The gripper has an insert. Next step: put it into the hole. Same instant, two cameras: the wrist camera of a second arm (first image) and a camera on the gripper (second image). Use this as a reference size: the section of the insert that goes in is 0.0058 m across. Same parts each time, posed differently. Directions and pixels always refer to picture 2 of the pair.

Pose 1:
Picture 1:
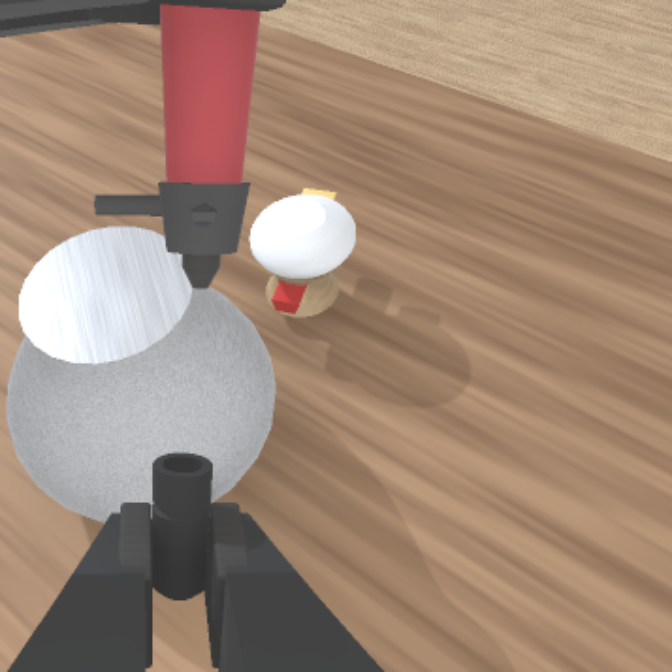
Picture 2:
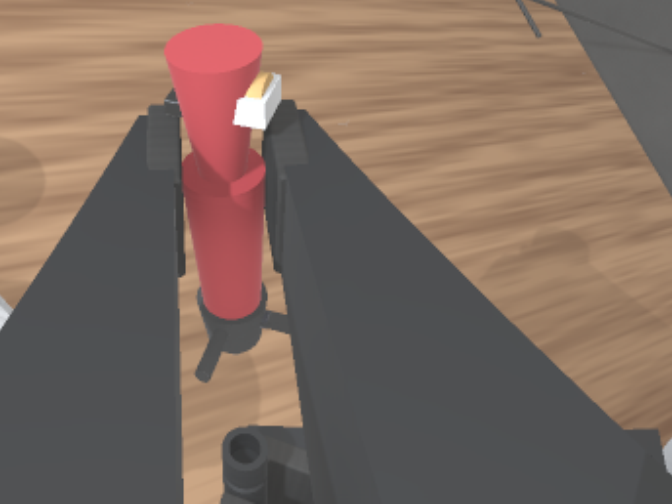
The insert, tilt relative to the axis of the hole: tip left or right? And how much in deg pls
Right, 2°
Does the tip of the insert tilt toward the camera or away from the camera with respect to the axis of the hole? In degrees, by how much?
0°
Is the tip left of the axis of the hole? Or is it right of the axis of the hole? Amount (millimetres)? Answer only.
Left, 1 mm

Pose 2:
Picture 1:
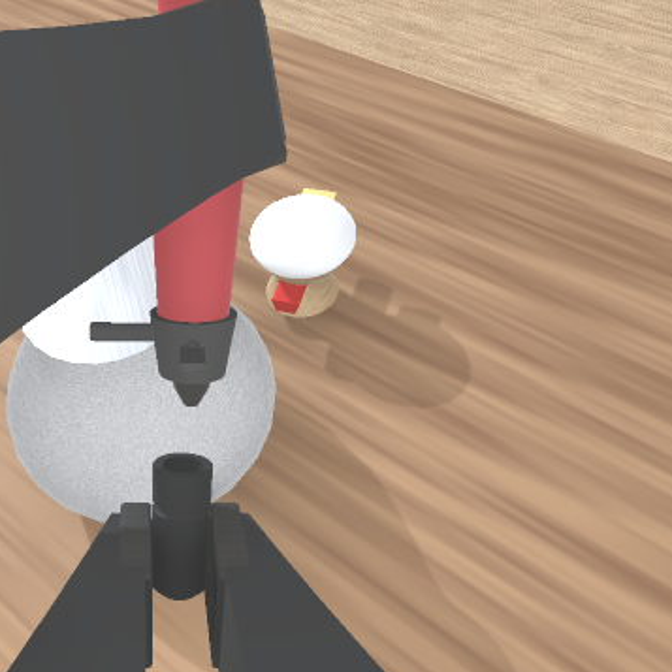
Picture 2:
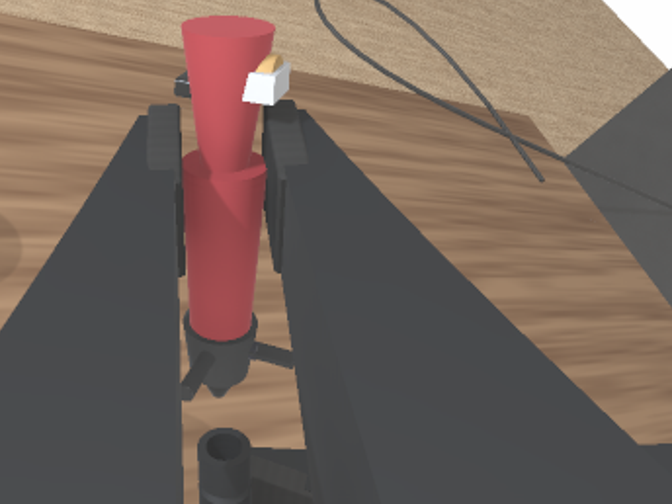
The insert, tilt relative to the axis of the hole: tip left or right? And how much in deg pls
Left, 3°
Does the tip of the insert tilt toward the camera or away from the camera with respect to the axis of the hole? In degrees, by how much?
Away, 2°
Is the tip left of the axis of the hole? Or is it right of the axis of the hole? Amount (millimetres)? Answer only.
Left, 1 mm

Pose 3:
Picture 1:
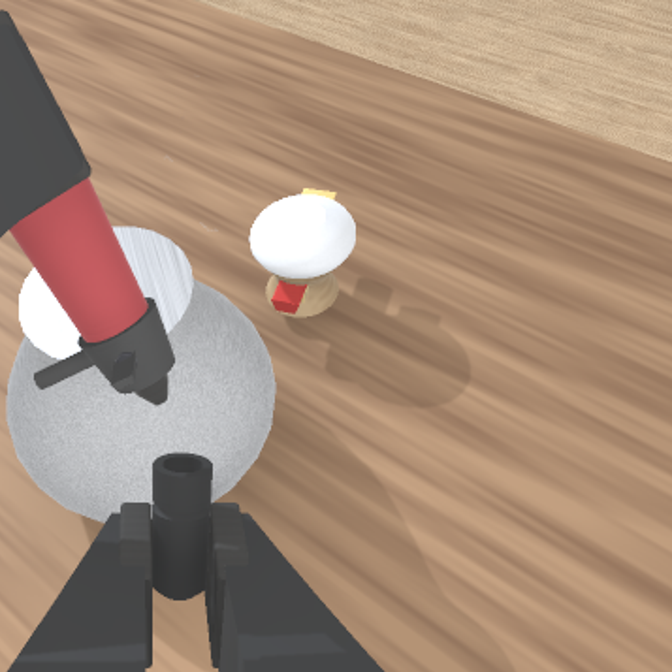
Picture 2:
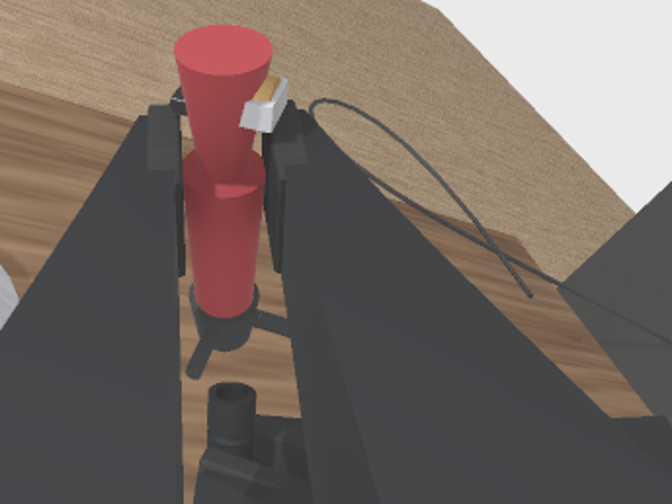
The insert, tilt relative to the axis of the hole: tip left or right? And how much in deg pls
Right, 1°
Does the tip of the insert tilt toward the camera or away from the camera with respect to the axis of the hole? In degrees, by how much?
Away, 29°
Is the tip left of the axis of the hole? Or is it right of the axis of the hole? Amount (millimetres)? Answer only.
Left, 2 mm

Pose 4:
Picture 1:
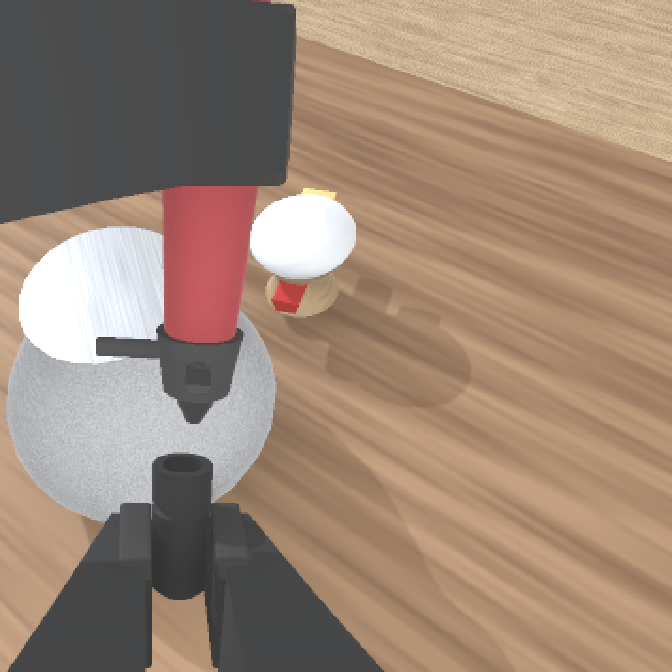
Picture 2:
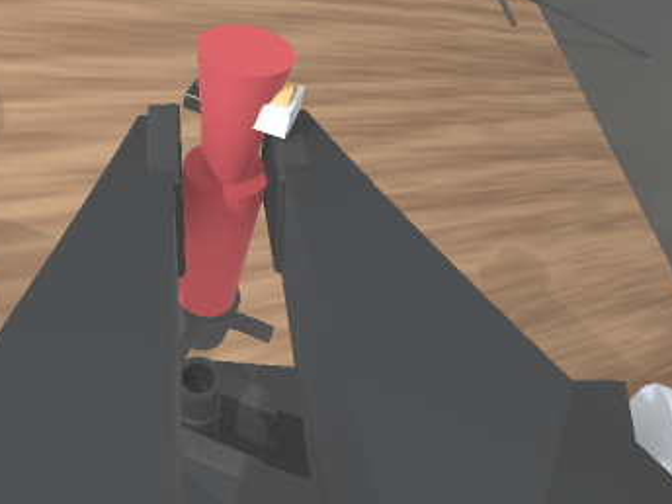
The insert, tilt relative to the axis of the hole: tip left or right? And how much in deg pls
Left, 4°
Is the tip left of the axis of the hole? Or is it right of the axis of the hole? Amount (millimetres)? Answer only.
Left, 1 mm

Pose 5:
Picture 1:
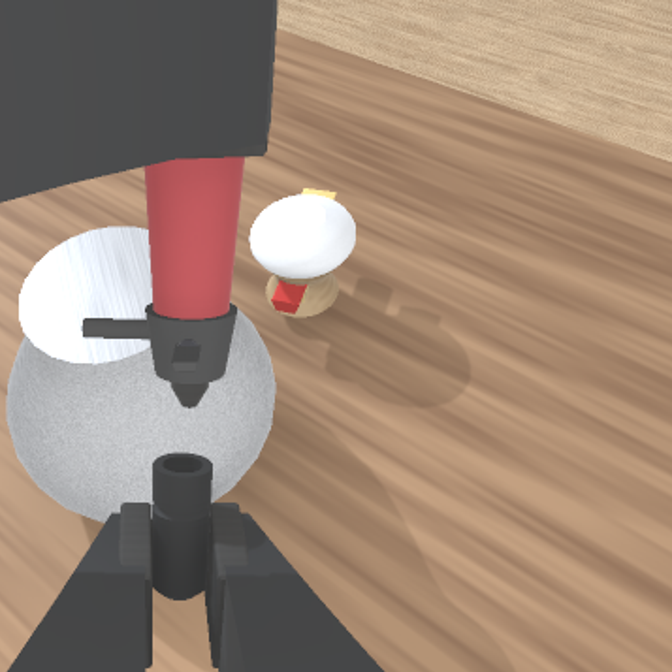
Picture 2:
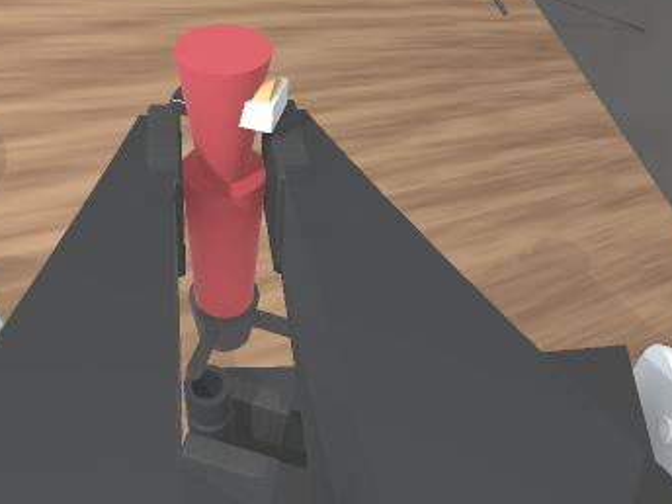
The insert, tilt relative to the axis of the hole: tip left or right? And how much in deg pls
Left, 3°
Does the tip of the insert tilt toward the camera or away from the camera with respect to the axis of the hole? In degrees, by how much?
Away, 2°
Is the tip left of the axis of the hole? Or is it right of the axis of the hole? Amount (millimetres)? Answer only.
Right, 4 mm

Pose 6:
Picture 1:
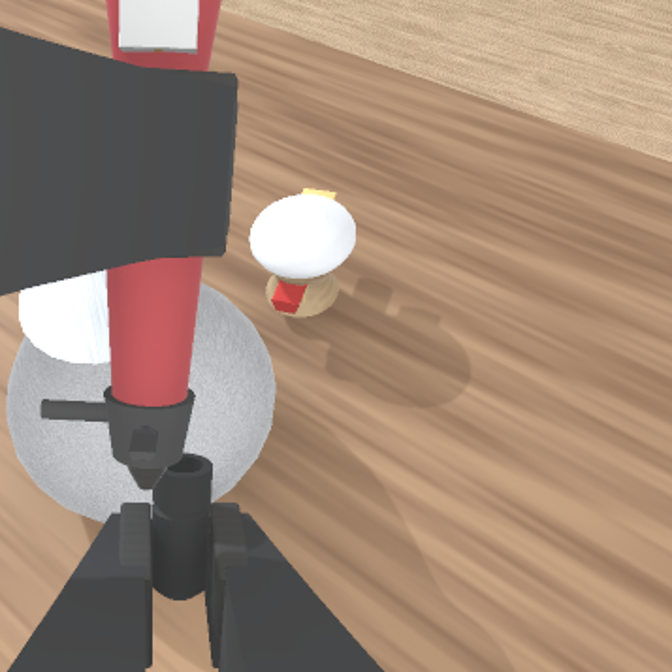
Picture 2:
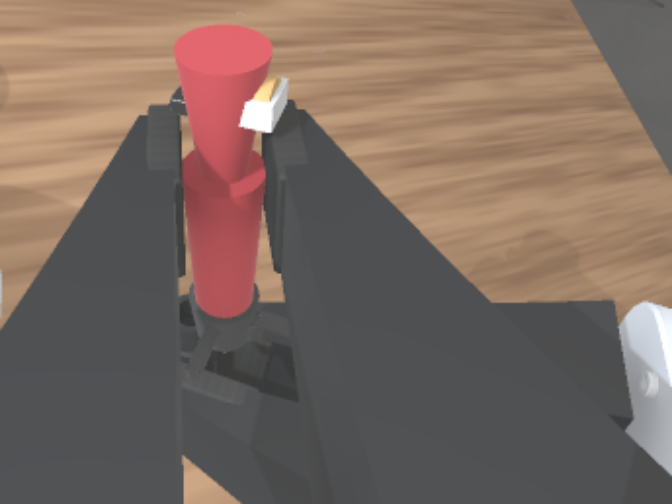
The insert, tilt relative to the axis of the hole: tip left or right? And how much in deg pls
Left, 1°
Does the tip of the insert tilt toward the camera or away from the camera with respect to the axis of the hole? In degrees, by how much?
Toward, 1°
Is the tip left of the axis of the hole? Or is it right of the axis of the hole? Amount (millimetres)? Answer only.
Right, 6 mm
